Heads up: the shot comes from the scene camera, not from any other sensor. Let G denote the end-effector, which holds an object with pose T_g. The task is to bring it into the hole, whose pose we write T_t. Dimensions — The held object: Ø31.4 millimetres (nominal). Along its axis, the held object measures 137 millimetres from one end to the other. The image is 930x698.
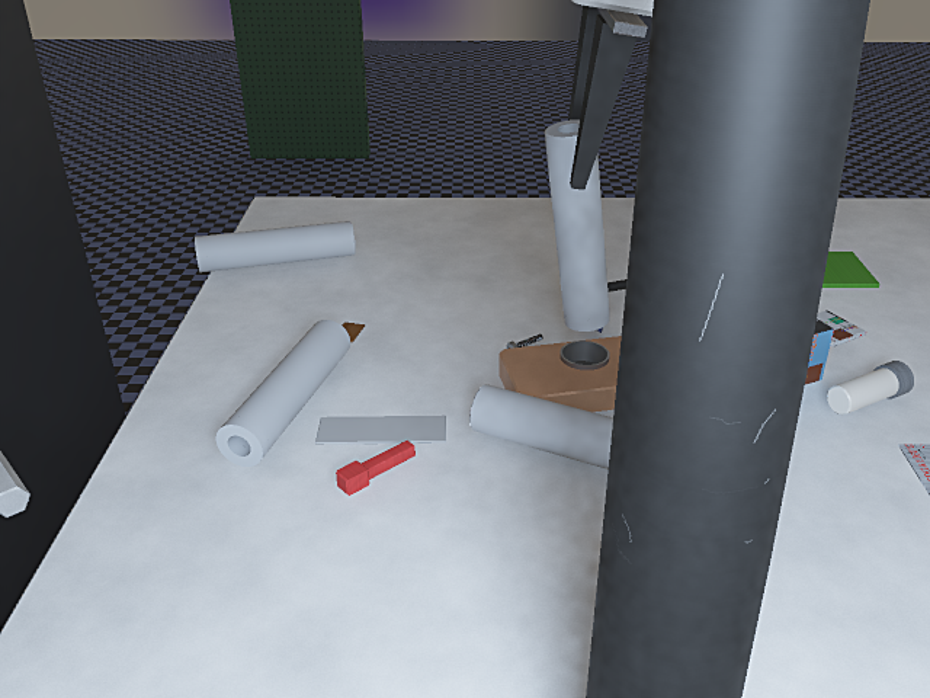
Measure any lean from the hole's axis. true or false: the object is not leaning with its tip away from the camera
false
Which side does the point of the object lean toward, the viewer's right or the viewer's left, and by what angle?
The viewer's right, 8°
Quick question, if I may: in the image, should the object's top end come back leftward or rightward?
It should come back 8° rightward.
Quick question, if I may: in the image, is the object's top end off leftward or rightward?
It is off 8° leftward.
